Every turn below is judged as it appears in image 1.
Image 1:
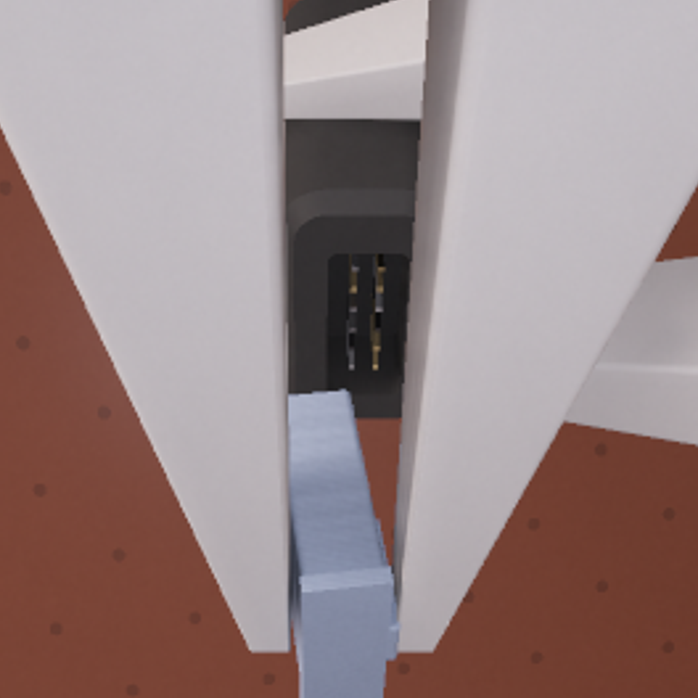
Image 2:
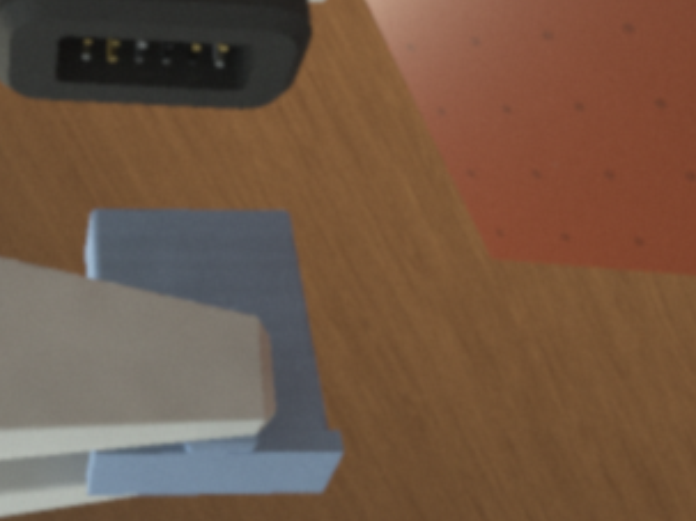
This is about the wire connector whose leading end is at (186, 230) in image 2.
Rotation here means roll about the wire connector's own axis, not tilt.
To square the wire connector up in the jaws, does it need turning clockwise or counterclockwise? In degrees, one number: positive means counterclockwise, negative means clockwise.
0
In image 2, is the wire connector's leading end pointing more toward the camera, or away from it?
Away
